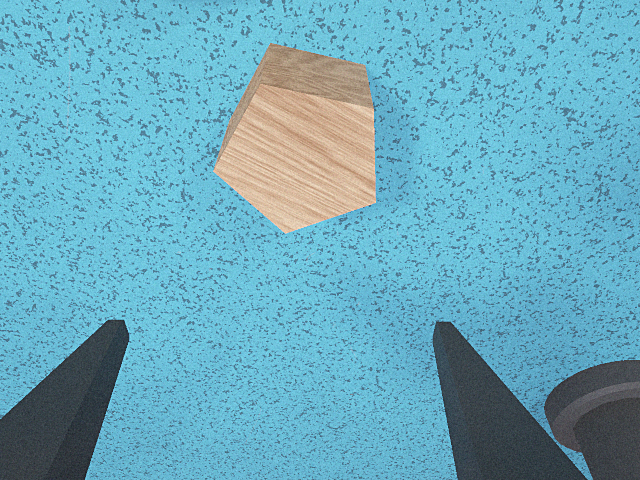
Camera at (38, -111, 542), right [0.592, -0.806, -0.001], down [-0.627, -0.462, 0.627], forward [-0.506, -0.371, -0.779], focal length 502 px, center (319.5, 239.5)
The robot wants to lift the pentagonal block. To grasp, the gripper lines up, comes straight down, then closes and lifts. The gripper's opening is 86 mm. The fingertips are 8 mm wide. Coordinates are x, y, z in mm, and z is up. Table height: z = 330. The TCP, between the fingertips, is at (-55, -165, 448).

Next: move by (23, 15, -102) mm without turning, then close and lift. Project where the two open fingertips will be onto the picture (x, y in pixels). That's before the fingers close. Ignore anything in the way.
(189, 88) and (402, 91)

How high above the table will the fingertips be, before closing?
16 mm

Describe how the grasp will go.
It's held firmly, and lifts cleanly.

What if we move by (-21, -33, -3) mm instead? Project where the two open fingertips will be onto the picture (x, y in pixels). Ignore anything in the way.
(198, 394) and (458, 396)

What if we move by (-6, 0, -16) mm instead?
(134, 297) and (410, 299)

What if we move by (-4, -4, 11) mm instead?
(122, 372) and (442, 374)
